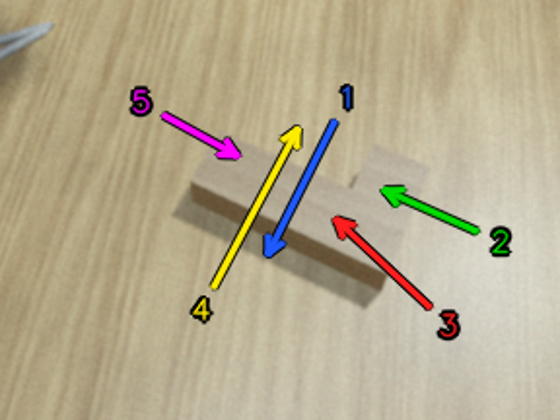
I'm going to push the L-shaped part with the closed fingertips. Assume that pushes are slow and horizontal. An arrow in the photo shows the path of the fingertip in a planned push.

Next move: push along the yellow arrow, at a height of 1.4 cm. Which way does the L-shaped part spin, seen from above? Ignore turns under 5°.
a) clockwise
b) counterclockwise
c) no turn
a
